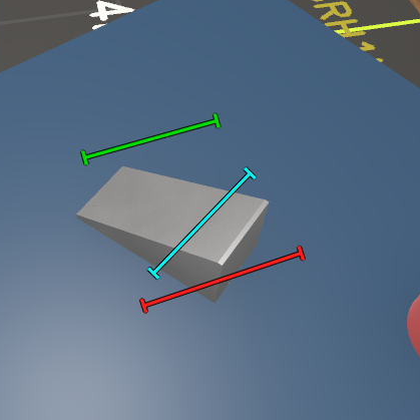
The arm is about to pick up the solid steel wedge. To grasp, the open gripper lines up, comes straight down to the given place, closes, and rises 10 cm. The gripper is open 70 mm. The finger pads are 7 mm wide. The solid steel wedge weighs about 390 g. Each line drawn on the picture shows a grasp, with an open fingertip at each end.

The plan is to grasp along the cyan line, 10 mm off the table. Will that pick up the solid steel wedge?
Yes
